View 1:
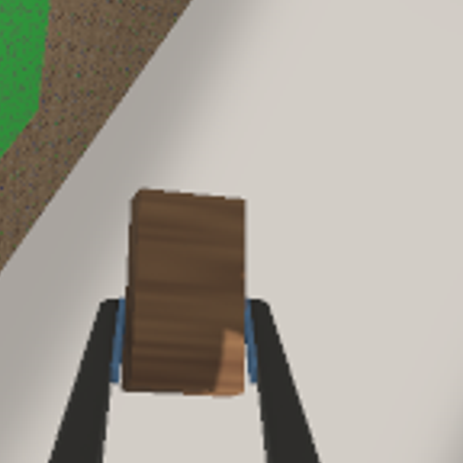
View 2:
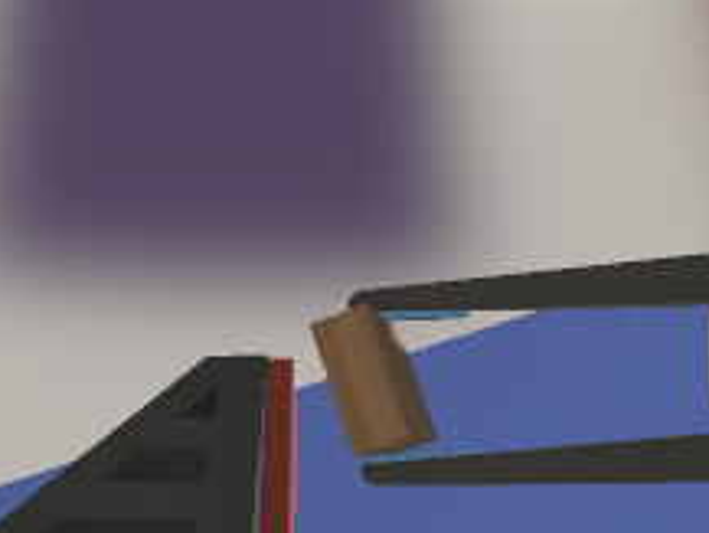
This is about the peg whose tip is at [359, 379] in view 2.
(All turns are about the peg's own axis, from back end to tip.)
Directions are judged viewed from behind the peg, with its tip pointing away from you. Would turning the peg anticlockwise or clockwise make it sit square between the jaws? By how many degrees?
anticlockwise, 15°

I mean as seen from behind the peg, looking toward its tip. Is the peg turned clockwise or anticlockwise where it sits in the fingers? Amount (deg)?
clockwise, 15°

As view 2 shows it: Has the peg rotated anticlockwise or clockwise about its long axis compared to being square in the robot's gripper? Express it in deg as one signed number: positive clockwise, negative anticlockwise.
-15
